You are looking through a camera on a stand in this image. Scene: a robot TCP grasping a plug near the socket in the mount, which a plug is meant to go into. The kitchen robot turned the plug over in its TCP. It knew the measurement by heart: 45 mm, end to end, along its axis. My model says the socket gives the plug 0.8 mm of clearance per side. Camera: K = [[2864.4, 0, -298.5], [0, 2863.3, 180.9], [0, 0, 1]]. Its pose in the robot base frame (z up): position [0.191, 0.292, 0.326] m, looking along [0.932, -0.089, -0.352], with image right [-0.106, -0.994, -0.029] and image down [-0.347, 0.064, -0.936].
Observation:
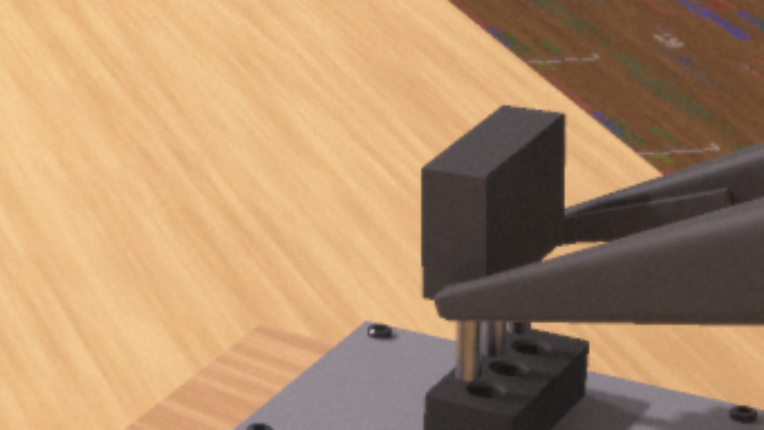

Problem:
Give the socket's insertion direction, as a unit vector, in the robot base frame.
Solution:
[0.00, 0.00, -1.00]
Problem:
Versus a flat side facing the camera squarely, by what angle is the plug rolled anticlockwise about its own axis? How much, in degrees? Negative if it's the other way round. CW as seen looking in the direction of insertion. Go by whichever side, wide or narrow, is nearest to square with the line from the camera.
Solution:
-24
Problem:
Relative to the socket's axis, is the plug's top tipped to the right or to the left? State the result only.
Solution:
left
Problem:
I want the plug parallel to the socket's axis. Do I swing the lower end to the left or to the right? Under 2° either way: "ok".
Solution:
left
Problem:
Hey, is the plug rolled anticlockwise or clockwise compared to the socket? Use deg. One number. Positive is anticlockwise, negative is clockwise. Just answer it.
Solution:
-2
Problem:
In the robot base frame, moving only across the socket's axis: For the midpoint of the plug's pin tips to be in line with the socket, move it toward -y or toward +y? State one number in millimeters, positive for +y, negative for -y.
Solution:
-3.2
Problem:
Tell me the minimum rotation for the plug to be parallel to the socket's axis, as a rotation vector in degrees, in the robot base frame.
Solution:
[4, 0, 0]
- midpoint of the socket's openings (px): (508, 367)
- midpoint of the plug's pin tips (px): (494, 352)
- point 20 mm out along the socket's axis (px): (516, 274)
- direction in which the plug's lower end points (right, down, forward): [0.10, 0.93, 0.36]
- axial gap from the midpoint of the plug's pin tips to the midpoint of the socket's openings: 3.6 mm
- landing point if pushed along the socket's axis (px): (492, 368)
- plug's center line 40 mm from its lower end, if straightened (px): (508, 161)
